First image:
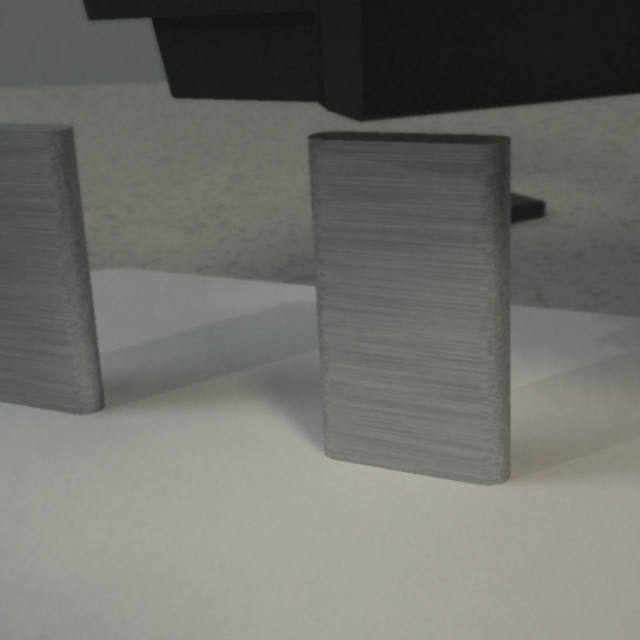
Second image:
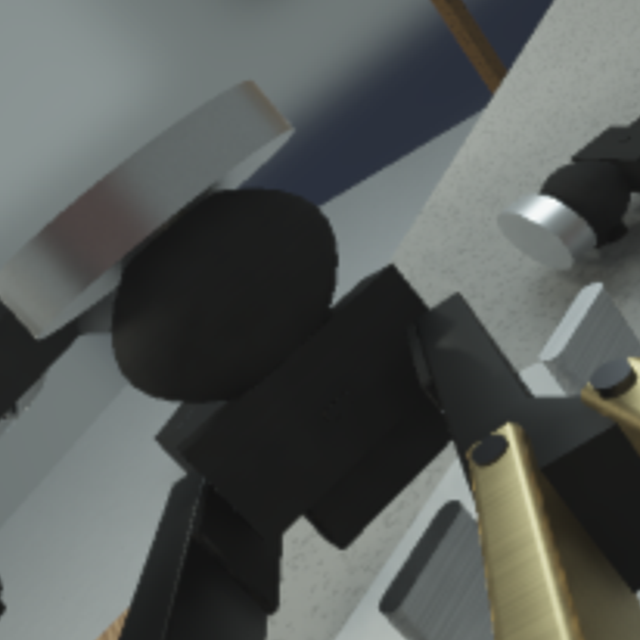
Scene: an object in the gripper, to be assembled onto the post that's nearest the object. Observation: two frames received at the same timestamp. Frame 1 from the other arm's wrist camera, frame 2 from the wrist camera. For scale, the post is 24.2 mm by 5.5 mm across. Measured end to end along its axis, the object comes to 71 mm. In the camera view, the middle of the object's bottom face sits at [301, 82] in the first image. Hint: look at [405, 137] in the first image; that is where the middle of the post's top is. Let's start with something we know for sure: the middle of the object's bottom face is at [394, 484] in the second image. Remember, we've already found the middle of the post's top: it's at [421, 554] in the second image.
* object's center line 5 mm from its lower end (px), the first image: [291, 37]
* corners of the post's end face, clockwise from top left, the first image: [301, 139], [322, 130], [515, 135], [498, 144]
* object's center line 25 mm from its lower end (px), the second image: [304, 381]
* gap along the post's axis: 7 mm
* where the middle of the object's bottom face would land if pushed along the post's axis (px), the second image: [417, 511]
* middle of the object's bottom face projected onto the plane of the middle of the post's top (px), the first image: [305, 148]
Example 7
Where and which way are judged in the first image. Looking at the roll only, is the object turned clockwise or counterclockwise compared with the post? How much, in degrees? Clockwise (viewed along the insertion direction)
15° clockwise
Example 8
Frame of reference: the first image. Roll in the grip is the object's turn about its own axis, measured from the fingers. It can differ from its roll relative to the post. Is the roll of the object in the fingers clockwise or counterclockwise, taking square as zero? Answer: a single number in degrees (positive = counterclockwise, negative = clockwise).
28
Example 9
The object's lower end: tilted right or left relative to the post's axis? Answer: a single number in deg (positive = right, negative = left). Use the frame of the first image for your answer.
9
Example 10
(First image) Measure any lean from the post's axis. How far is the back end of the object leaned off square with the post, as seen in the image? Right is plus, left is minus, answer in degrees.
-9°
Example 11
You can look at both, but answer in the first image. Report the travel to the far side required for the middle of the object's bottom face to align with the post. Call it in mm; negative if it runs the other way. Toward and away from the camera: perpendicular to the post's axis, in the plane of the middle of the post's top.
3
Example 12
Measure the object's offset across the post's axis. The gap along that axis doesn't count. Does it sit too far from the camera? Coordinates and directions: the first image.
No.
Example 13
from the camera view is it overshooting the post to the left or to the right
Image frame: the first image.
to the left
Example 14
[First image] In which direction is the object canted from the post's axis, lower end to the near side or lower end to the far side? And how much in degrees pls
8° to the far side
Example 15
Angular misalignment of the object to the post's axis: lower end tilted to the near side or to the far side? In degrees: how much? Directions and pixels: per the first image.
8° to the far side
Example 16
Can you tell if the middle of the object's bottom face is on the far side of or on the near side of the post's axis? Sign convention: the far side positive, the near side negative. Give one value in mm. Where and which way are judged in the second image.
11
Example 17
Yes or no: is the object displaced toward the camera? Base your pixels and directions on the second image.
No
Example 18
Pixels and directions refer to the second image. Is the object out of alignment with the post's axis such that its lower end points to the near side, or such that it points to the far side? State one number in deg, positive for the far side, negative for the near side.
-11
